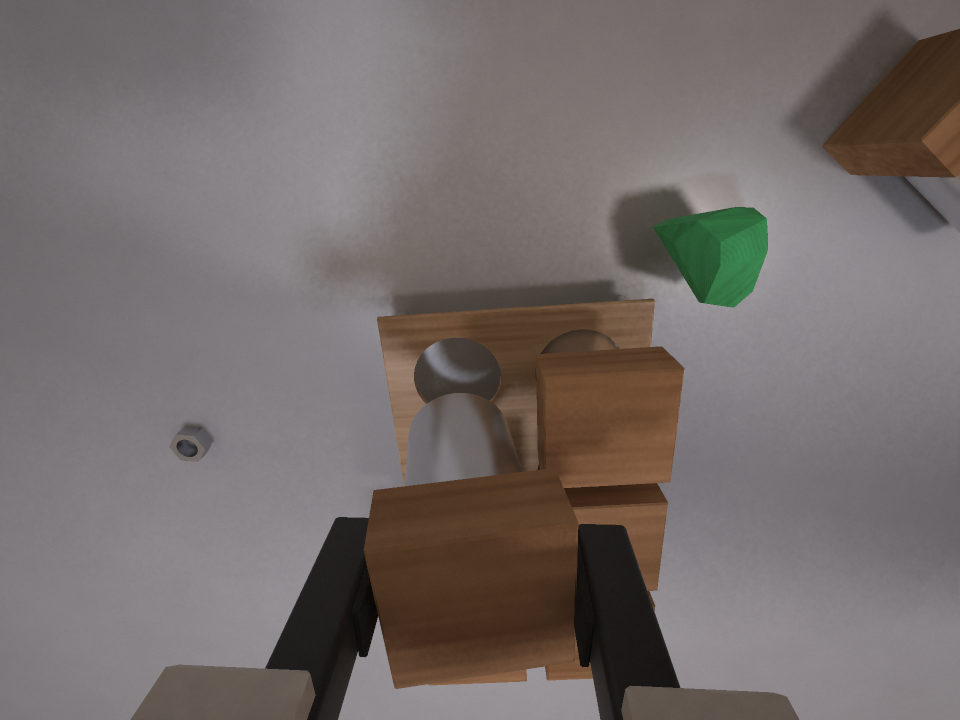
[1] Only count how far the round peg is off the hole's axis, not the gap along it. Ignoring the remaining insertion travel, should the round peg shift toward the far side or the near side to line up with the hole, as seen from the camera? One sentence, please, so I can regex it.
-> It should shift toward the near side.
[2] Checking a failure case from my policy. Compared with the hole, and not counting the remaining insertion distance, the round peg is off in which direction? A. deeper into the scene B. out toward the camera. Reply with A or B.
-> A
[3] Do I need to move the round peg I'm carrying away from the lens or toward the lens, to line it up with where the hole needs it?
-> I need to move it toward the lens.
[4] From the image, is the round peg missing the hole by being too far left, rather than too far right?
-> No
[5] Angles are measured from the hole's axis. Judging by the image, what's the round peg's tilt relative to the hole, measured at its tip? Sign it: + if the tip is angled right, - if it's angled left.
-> -5.9°
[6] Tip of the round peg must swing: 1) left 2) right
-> 2
